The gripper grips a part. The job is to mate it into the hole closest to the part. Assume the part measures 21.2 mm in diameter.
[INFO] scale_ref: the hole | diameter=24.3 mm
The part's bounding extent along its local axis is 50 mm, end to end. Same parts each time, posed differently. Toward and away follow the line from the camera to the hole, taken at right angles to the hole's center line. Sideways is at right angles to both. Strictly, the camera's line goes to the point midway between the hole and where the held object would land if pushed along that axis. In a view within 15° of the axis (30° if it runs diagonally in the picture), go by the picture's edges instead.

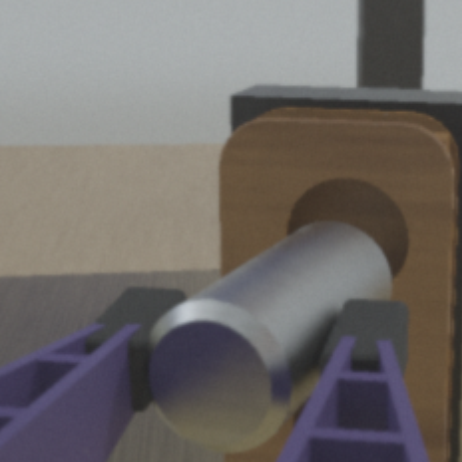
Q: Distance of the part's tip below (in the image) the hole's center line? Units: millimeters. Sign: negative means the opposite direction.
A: 2
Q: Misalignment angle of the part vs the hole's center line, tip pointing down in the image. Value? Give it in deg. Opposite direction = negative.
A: 0
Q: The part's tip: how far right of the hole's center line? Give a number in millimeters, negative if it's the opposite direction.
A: 2
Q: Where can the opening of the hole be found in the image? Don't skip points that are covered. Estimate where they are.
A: x=346, y=239
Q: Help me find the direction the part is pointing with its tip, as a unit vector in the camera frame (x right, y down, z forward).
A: [0.26, -0.21, 0.94]

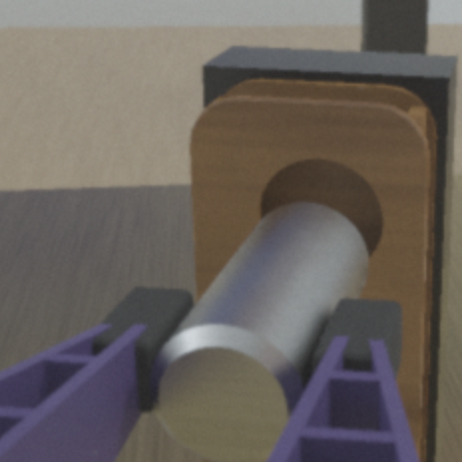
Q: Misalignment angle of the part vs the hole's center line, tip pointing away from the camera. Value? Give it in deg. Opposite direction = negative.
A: -2
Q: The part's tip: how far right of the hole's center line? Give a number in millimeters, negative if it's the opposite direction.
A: 2
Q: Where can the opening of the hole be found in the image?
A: x=320, y=219
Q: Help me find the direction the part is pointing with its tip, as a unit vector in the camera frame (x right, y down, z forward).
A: [0.14, -0.35, 0.93]

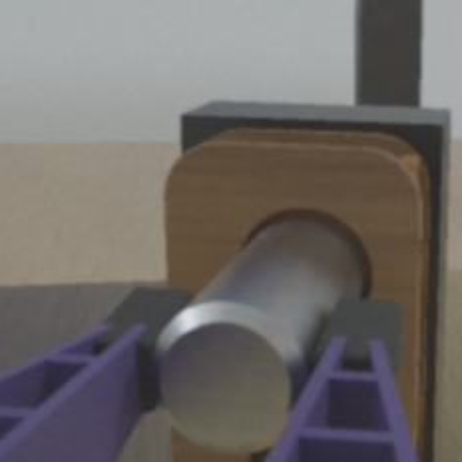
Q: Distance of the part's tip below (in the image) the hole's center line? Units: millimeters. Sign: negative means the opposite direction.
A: 0
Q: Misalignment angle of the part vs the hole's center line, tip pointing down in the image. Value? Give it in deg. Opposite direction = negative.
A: 0
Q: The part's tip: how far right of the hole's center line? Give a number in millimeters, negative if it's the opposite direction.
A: 0
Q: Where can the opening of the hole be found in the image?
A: x=304, y=274
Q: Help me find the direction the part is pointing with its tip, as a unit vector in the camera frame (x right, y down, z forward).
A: [0.11, -0.22, 0.97]

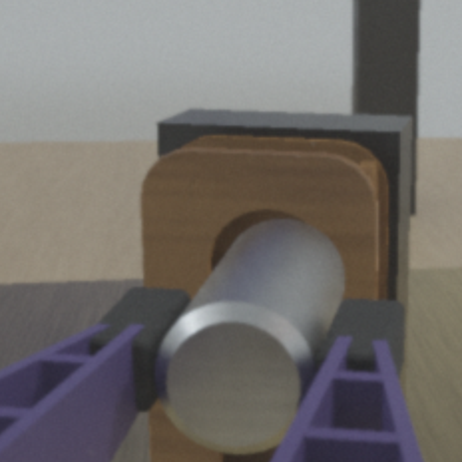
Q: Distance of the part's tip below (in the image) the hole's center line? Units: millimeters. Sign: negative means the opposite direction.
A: -4
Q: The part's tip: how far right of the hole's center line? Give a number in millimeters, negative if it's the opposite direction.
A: 6
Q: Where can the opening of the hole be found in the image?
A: x=270, y=271
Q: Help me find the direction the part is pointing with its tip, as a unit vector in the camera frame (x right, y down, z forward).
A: [0.02, -0.22, 0.98]

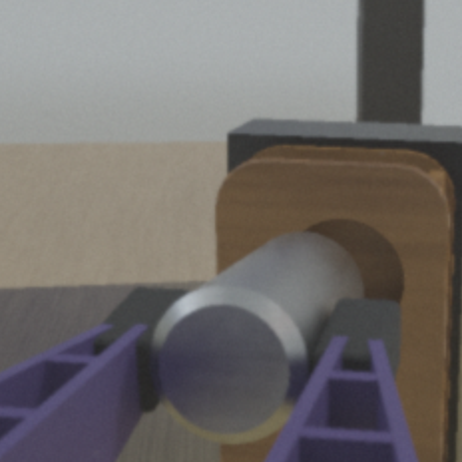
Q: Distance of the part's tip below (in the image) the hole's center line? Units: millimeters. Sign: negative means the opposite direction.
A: -4
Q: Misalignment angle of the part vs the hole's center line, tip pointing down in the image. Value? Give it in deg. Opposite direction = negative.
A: 5
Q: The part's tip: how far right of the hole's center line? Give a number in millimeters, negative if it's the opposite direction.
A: -3
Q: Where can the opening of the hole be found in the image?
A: x=342, y=279
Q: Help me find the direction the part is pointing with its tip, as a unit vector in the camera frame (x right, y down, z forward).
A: [0.11, -0.13, 0.99]
